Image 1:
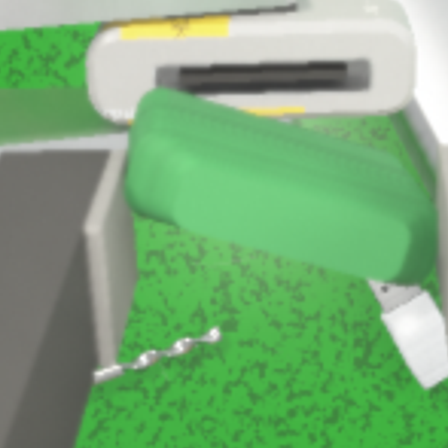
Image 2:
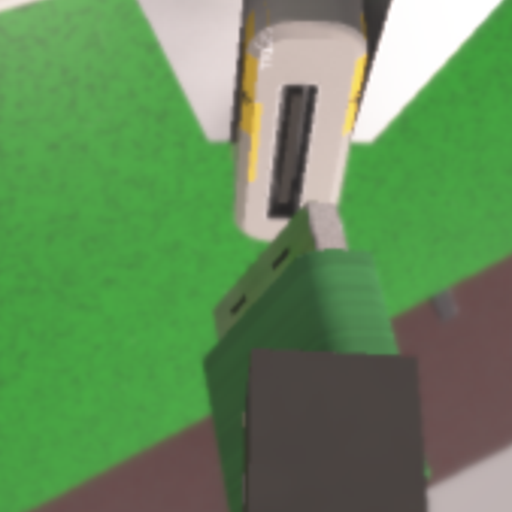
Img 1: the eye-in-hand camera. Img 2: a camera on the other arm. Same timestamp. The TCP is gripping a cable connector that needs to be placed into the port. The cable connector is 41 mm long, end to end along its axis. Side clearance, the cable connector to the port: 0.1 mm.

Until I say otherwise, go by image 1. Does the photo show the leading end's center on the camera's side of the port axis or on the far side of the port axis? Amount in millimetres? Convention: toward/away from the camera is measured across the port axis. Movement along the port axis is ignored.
Far side, 4 mm
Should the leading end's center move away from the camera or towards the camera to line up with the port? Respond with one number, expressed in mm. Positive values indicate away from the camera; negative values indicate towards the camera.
-4
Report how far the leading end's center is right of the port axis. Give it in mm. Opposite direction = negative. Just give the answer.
0
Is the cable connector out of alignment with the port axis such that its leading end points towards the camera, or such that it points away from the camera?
Away
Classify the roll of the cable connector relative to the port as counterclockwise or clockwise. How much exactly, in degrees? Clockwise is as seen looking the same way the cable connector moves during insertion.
Clockwise, 20°
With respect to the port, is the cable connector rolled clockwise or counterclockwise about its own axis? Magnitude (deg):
Clockwise, 20°
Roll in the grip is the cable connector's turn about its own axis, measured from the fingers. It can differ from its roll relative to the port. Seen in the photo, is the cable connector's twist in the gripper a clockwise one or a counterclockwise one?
It's a clockwise twist.
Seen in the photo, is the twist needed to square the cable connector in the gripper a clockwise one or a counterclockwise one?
It's a counterclockwise twist.
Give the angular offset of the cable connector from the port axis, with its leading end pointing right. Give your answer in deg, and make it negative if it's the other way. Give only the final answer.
-5
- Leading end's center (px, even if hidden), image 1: (262, 143)
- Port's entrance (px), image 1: (262, 78)
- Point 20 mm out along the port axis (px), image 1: (260, 126)
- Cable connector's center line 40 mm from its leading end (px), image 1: (291, 221)
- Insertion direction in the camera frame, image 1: [-0.03, -0.33, 0.94]
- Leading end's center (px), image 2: (269, 259)
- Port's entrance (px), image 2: (290, 157)
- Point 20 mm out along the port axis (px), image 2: (298, 277)
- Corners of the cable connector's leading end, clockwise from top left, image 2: (305, 200), (338, 202), (239, 309), (210, 309)
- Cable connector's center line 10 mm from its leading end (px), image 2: (284, 327)
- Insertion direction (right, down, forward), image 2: [0.00, -0.82, 0.57]
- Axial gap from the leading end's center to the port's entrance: 17 mm
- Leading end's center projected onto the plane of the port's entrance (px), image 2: (264, 157)
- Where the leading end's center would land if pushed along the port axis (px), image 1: (264, 101)
